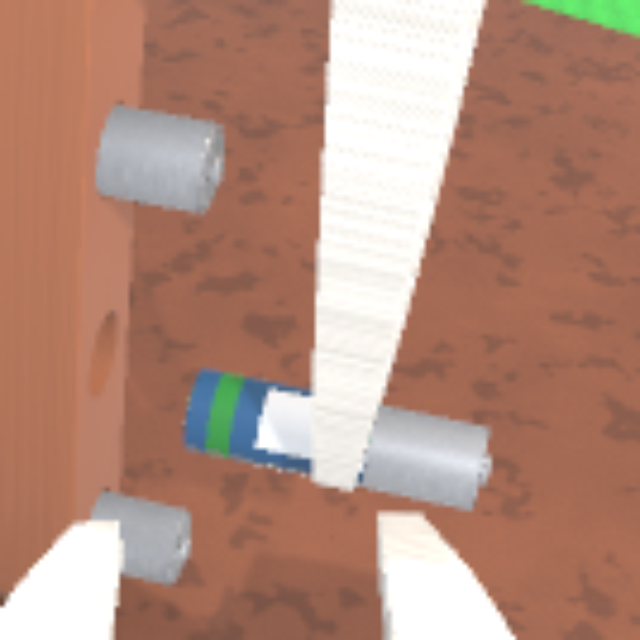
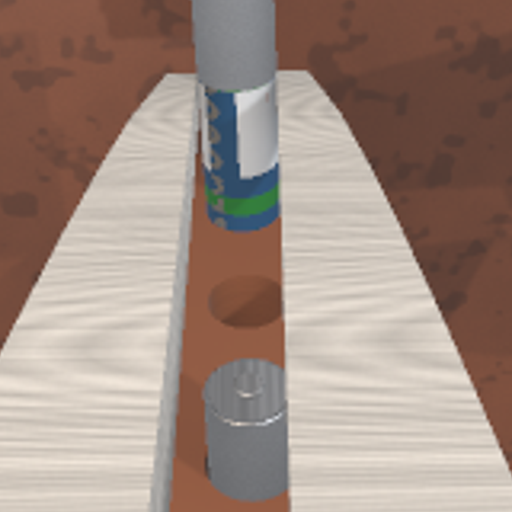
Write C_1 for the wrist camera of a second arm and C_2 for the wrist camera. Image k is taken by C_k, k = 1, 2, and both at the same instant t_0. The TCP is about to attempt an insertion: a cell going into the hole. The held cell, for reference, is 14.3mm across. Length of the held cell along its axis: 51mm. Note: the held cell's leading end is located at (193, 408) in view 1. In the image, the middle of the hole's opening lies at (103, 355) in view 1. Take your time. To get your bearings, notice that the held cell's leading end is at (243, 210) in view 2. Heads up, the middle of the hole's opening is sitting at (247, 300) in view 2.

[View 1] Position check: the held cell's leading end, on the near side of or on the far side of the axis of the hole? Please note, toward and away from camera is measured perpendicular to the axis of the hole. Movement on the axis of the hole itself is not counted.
Far side
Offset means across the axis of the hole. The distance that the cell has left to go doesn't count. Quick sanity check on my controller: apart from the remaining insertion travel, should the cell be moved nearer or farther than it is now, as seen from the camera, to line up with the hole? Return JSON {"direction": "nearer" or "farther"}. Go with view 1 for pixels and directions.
{"direction": "nearer"}
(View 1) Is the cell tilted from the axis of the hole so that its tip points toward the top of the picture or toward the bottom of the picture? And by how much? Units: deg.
1° down
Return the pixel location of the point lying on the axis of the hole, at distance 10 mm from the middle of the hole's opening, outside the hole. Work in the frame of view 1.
(159, 367)
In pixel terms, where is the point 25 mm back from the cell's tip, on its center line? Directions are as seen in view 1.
(336, 438)
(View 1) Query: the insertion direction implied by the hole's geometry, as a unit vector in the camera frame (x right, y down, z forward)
[-0.96, -0.22, 0.14]
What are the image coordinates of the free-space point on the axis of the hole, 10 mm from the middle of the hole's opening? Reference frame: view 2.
(245, 260)
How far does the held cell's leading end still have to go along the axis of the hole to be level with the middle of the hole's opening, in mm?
17 mm
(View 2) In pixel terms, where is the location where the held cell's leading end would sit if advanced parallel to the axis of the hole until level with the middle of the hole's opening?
(246, 277)
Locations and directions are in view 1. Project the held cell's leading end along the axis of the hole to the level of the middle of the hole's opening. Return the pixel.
(102, 388)
